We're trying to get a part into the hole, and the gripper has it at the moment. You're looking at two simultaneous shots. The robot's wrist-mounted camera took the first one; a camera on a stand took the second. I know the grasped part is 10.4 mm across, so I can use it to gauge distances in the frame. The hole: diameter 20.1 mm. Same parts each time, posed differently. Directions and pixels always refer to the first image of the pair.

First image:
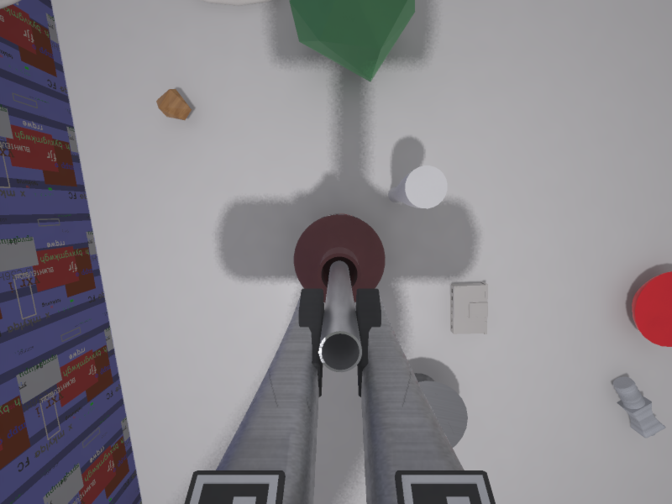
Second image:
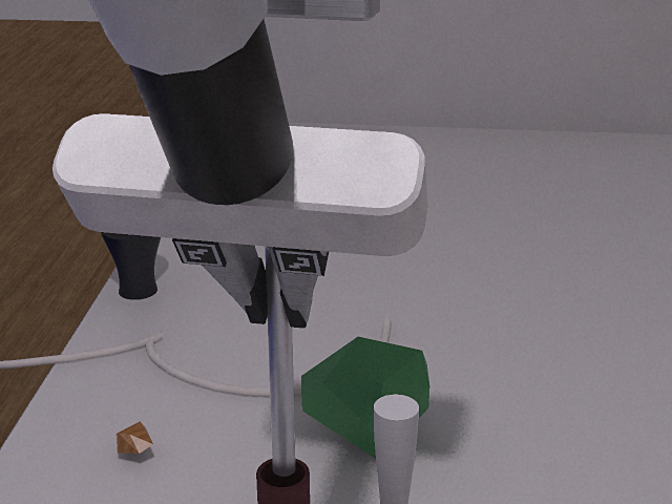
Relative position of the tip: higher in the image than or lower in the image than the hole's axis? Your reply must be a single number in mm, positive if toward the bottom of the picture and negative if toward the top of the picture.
-2.5
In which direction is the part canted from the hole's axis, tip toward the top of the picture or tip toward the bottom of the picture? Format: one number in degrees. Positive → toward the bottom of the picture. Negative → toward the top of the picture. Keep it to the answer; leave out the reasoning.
0
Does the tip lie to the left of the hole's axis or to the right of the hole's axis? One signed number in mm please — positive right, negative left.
-0.1
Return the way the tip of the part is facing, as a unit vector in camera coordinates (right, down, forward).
[0.00, -0.13, 0.99]

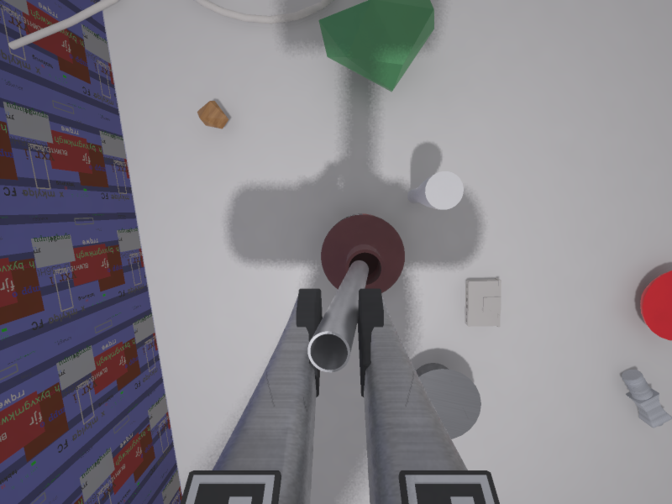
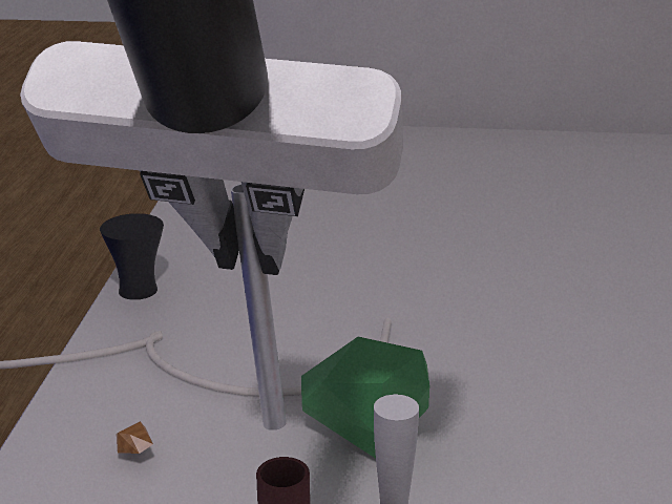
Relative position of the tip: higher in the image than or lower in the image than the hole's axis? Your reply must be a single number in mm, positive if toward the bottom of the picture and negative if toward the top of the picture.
-3.5
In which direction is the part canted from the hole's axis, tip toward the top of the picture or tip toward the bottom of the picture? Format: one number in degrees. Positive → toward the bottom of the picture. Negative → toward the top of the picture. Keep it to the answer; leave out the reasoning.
0
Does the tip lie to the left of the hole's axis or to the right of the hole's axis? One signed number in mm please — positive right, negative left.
-3.9
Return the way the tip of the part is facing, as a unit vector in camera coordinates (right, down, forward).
[0.12, -0.14, 0.98]

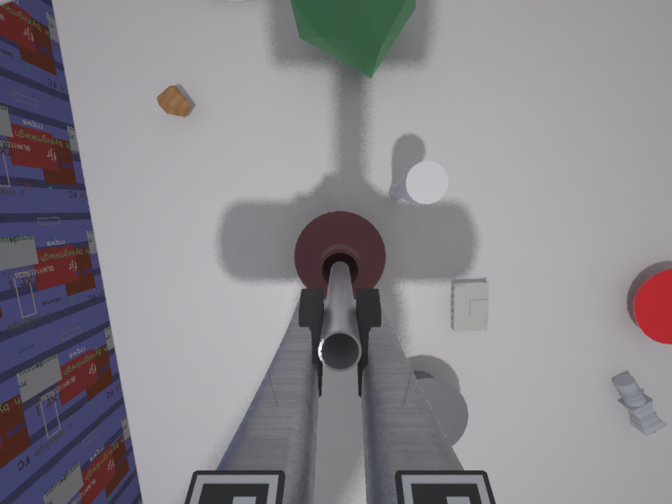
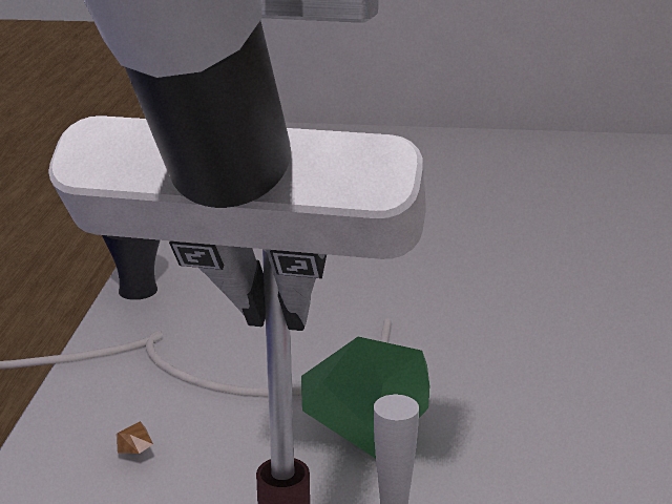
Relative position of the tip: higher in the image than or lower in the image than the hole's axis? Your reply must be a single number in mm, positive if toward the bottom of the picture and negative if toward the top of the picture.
0.0
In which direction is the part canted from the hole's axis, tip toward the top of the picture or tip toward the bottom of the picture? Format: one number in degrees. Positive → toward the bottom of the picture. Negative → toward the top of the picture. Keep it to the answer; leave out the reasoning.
0
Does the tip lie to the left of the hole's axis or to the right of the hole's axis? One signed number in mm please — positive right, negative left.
0.0
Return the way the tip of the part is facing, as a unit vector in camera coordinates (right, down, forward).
[0.00, -0.13, 0.99]
